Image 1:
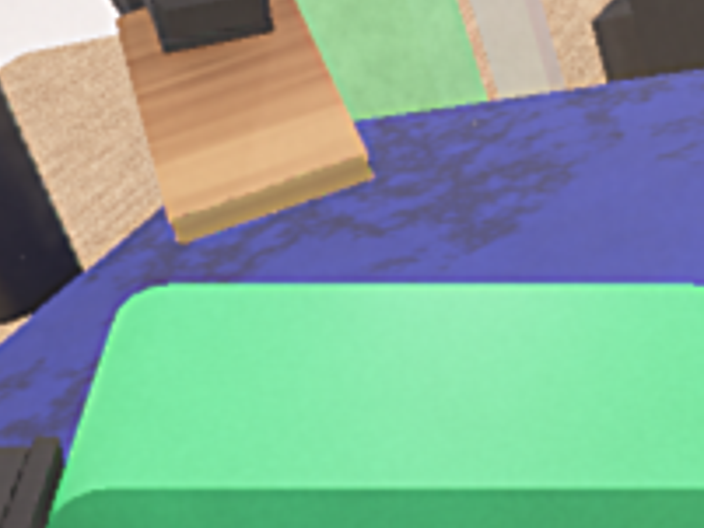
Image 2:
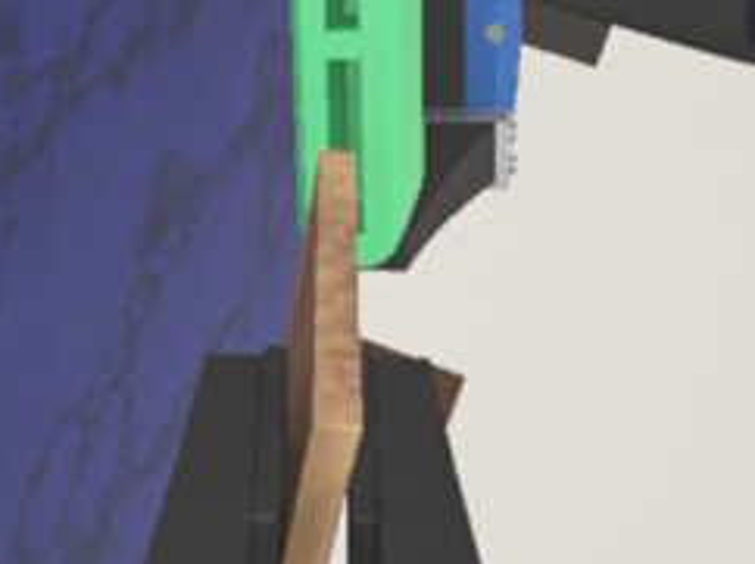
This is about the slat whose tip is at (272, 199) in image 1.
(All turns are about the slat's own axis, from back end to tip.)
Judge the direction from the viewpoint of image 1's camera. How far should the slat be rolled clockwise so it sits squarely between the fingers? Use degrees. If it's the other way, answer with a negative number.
8

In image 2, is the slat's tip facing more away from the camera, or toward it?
away

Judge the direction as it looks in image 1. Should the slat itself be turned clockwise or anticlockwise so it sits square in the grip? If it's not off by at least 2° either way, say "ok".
clockwise
